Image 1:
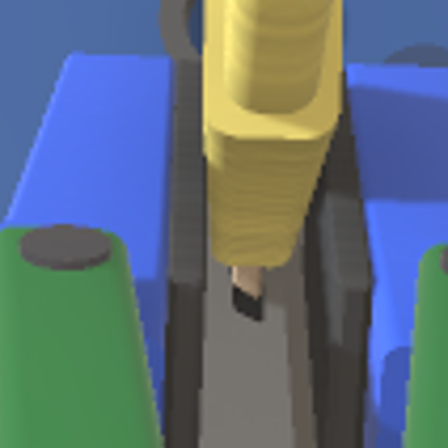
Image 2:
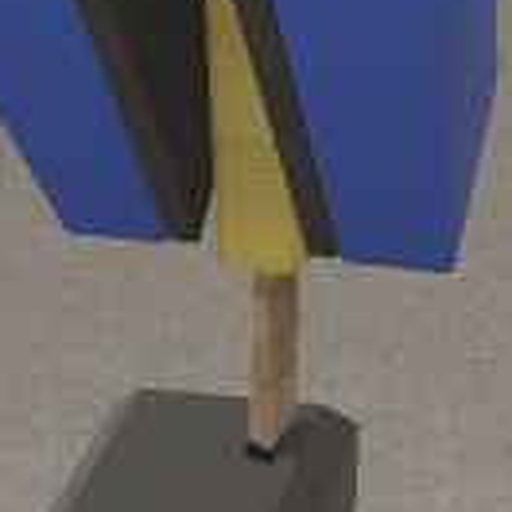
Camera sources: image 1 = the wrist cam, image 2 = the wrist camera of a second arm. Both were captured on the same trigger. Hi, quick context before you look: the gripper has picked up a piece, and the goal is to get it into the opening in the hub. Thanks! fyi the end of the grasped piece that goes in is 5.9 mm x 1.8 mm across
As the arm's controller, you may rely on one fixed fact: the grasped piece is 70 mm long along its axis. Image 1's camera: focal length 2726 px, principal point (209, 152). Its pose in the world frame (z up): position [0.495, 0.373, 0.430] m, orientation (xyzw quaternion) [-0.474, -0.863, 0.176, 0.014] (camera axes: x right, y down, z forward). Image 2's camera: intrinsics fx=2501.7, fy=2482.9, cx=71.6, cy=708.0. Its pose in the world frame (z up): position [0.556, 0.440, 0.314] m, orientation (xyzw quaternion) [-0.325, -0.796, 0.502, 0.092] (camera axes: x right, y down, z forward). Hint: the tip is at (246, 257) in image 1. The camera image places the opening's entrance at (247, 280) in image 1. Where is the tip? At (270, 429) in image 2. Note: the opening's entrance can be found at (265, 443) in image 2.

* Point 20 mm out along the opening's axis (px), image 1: (259, 181)
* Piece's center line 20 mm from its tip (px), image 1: (257, 167)
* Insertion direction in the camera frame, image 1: [-0.03, 0.35, 0.94]
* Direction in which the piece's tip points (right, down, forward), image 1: [-0.02, 0.32, 0.95]
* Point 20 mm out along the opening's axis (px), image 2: (274, 136)
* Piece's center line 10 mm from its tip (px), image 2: (273, 284)
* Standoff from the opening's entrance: 0.2 mm
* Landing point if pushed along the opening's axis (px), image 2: (270, 433)
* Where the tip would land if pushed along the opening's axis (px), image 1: (246, 258)
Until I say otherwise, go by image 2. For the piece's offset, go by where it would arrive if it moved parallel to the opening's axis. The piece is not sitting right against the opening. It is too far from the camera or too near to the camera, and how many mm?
Too far from the camera, by 1.5 mm.
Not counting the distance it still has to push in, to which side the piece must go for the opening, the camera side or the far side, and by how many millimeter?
To the camera side, 1.5 mm.
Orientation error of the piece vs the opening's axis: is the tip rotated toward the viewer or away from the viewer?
Away
